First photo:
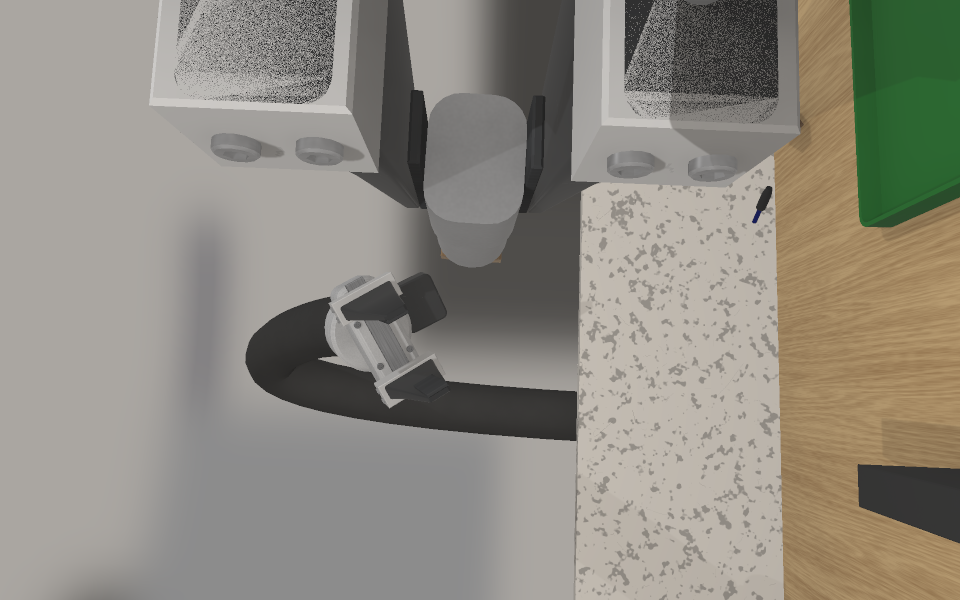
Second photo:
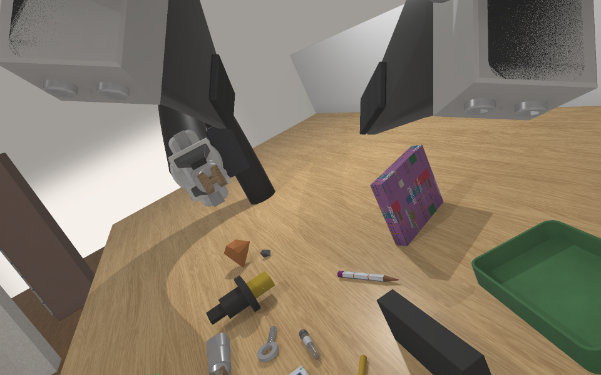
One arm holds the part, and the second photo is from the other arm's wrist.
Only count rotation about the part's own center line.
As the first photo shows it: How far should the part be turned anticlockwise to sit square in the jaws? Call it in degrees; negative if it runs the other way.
2

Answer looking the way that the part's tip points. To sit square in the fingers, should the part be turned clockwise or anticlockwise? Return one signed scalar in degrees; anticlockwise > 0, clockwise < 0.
2
